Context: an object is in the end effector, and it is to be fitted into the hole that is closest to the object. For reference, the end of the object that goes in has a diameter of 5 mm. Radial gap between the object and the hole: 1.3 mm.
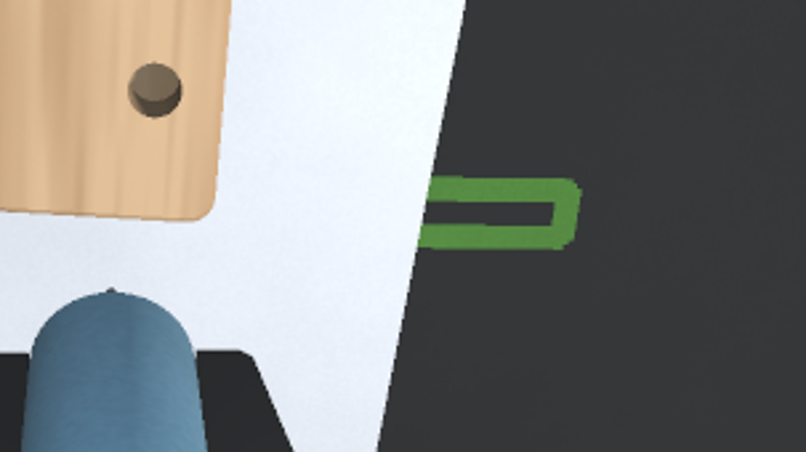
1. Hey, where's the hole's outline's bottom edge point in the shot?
(155, 117)
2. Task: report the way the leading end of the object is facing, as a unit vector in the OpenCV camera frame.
[-0.06, -0.51, 0.86]
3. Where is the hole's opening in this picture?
(154, 90)
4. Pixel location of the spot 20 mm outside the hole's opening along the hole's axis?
(155, 131)
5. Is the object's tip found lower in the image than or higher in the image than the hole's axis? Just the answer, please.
higher
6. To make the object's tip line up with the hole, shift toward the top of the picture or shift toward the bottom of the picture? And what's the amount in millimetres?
1.5 mm down
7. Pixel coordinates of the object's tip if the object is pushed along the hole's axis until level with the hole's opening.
(122, 80)
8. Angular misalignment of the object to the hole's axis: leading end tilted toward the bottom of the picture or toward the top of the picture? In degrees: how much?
2° up
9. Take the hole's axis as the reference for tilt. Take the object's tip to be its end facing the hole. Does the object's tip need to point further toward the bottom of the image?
Yes
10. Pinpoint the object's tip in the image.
(111, 291)
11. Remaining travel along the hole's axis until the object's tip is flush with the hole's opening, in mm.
Unclear when looking along the axis: about 64 to 84 mm. A look from the side would help.
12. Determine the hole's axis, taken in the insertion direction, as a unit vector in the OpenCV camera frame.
[-0.03, -0.48, 0.88]
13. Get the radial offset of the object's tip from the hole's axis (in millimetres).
4.6
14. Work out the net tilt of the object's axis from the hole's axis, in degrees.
2
